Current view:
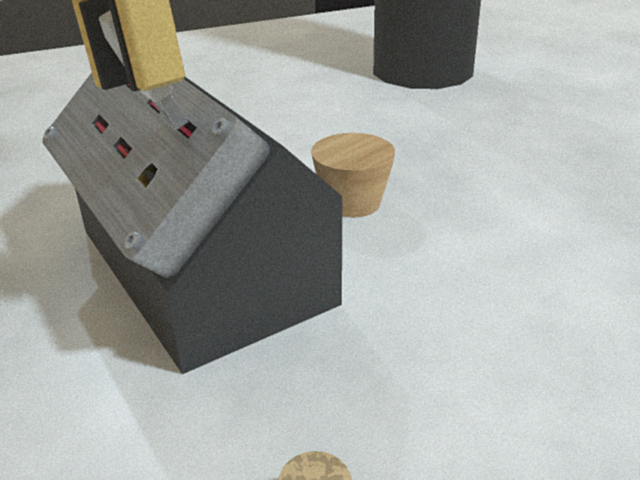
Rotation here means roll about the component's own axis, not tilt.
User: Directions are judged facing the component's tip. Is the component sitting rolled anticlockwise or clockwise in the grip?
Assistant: anticlockwise
